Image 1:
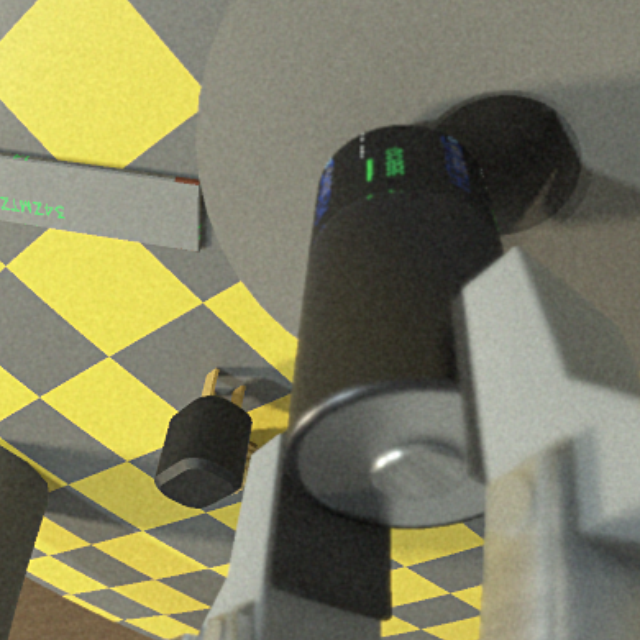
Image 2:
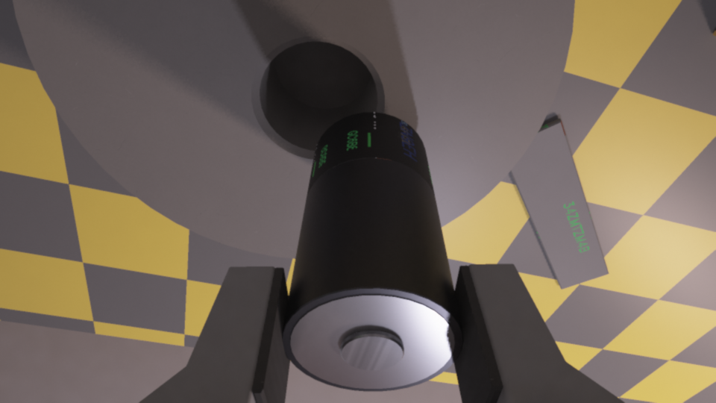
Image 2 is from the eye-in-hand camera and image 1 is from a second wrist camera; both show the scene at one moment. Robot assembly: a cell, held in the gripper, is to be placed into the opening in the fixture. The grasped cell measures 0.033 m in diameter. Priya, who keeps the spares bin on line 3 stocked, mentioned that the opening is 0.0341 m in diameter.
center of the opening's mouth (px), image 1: (503, 174)
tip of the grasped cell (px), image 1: (402, 200)
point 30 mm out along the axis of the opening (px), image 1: (528, 268)
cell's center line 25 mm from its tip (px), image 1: (407, 282)
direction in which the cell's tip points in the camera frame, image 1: [-0.03, -0.61, 0.79]
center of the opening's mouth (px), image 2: (318, 104)
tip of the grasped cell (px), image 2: (370, 162)
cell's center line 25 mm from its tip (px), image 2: (370, 218)
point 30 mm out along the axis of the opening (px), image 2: (310, 162)
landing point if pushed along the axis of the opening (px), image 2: (369, 148)
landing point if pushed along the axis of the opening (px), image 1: (401, 179)

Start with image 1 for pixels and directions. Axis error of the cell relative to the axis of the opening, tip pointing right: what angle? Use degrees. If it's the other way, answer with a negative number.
-1

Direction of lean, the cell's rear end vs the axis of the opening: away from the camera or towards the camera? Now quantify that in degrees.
1° towards

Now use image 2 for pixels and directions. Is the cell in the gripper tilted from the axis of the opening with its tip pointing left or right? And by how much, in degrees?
2° right

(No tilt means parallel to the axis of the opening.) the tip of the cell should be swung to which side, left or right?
left

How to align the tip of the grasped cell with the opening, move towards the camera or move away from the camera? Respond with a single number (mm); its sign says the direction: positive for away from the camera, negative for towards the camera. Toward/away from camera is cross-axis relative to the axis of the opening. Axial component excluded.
-14

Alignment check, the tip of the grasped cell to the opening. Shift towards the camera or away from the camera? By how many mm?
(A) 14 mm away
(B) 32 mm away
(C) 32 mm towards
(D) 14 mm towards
D
